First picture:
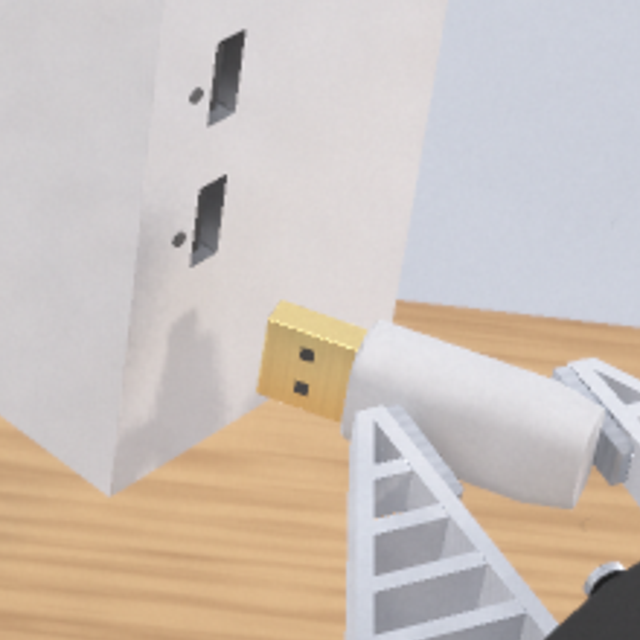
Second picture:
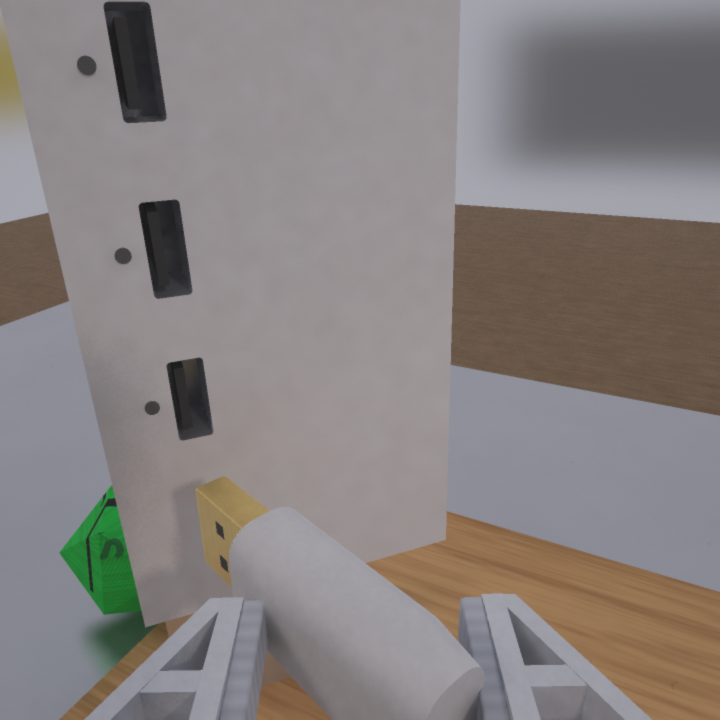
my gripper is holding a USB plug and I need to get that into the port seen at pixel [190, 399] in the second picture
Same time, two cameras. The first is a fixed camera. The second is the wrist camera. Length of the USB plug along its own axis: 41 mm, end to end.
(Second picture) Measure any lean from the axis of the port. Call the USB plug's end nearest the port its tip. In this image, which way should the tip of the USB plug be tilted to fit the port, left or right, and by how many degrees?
Right, 21 degrees
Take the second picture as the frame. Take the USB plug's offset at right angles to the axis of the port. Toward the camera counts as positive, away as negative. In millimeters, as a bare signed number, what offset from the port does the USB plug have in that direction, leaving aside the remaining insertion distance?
-12
